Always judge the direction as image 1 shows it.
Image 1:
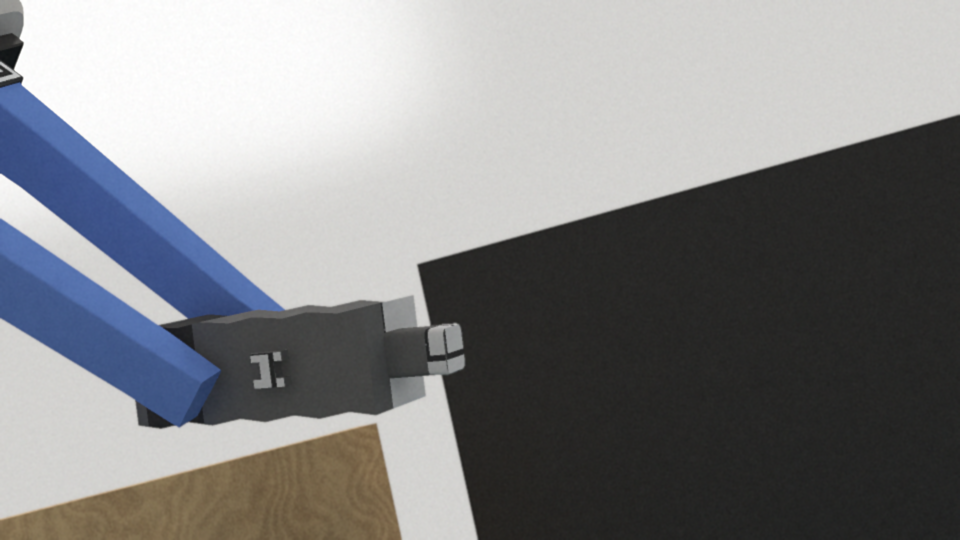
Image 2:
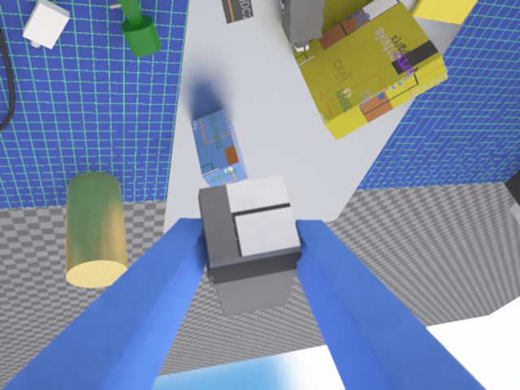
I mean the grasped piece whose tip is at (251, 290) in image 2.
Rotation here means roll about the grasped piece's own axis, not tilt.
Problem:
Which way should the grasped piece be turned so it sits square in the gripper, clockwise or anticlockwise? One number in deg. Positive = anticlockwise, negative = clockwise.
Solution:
11
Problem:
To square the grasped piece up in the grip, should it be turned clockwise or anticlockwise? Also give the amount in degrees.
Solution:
anticlockwise, 11°
